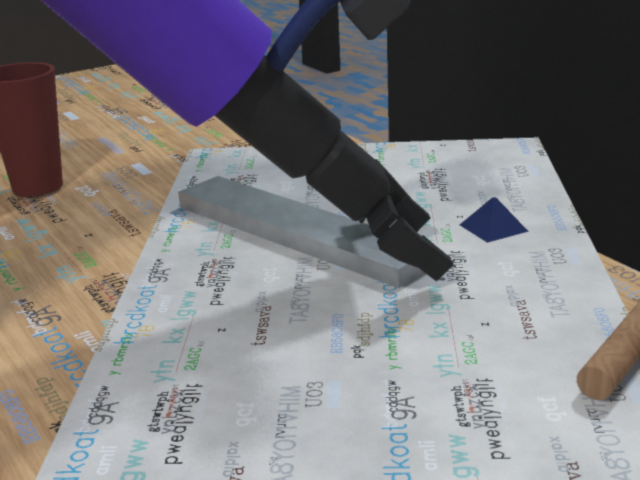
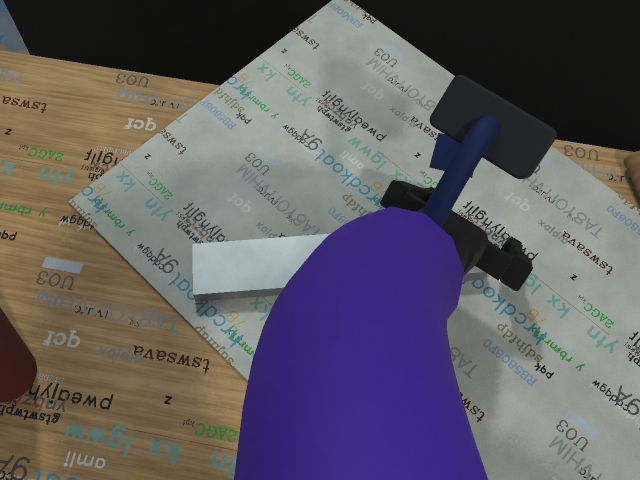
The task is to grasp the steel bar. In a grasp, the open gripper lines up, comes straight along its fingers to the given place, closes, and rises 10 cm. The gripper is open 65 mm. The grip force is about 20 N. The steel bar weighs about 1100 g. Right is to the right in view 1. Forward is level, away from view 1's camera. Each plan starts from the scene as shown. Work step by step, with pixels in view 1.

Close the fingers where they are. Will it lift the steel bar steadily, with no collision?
Open fingertips: (423, 226) and (442, 266)
Their height above the table: 13 mm
Way in: clear.
The fingers overlap it by 10 mm from their tips.
They meet a corner or a slope.
That's too steep for friction to hold.
Answer: No.

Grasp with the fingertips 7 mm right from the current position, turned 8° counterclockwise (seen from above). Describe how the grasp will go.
Open fingertips: (426, 227) and (458, 265)
Their height above the table: 13 mm
Way in: clear.
The fingers overlap it by 10 mm from their tips.
They meet a corner or a slope.
That's too steep for friction to hold.
Answer: It slips out of the fingers as they lift.
